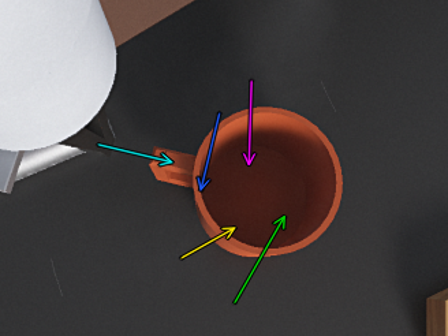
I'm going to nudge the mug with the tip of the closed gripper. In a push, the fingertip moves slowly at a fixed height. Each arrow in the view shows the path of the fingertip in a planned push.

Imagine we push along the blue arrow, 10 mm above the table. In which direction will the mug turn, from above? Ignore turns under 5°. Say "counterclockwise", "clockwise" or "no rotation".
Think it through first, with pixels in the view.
The push goes from (219, 113) to (200, 189).
In the view, it goes mostly down.
The center of mass is at (249, 189). Projected to the push's height, it's at (246, 194).
The push's line passes left of the center of mass.
Pushing down, left of the center of mass, turns it counterclockwise.
Answer: counterclockwise
